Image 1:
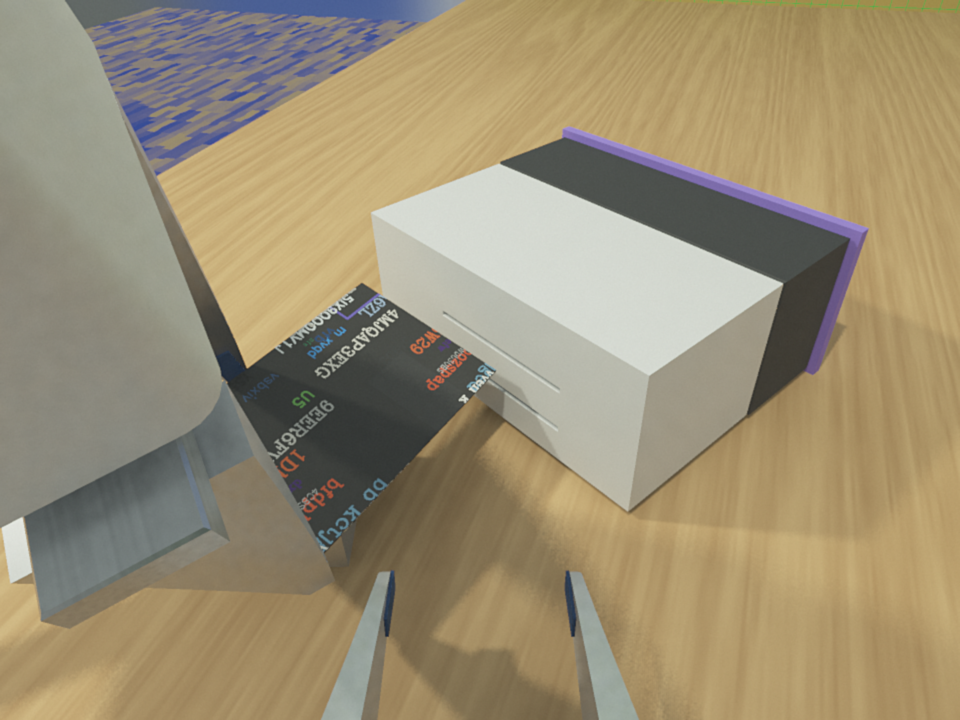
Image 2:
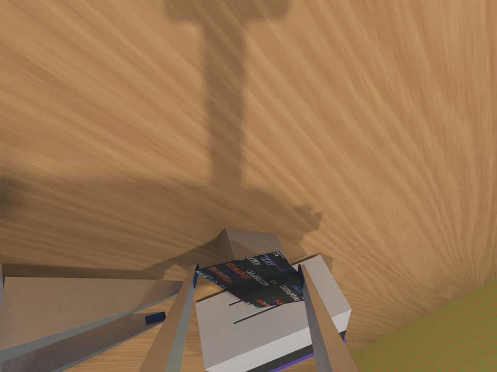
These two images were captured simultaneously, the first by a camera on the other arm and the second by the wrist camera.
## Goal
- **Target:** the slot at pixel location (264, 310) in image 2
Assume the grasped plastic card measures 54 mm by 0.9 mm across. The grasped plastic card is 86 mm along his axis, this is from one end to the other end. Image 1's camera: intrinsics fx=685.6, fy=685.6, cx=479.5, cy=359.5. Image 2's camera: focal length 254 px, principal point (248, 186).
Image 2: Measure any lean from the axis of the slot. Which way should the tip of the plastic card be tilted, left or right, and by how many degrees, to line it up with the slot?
Left, 15 degrees
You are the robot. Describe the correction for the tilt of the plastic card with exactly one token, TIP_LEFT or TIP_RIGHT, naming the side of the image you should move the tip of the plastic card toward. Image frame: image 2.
TIP_LEFT
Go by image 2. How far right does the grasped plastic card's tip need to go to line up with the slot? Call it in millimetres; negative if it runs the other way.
-19.4
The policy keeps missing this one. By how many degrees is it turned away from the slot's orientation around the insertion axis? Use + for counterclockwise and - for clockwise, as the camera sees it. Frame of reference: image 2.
-17°
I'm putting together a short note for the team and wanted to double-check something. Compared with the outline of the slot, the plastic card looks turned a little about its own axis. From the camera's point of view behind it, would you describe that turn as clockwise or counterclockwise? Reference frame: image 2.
Clockwise
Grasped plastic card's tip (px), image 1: (427, 325)
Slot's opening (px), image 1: (496, 348)
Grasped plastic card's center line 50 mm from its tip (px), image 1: (317, 422)
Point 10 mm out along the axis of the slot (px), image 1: (472, 362)
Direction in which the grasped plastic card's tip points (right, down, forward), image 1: [0.56, -0.56, 0.61]
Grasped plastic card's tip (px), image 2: (286, 303)
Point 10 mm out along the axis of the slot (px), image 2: (262, 306)
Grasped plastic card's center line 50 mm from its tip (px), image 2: (260, 282)
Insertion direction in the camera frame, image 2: [0.19, 0.68, 0.71]
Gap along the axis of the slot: 12.3 mm
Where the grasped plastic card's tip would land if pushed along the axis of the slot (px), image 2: (287, 308)
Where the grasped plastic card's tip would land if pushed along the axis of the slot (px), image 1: (457, 310)
